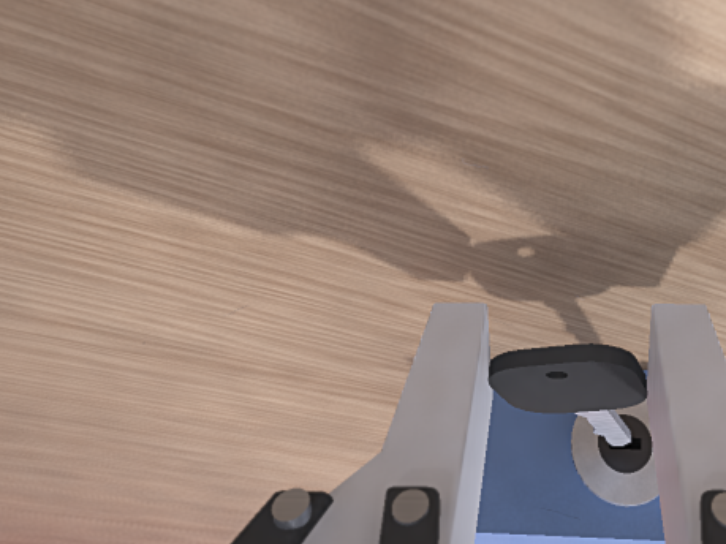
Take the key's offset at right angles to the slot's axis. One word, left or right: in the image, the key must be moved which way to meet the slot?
right

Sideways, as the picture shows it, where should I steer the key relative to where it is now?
Further right

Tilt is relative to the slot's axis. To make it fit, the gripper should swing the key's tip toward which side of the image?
Left

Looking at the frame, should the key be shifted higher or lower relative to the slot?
Higher

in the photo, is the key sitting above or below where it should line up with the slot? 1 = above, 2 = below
2
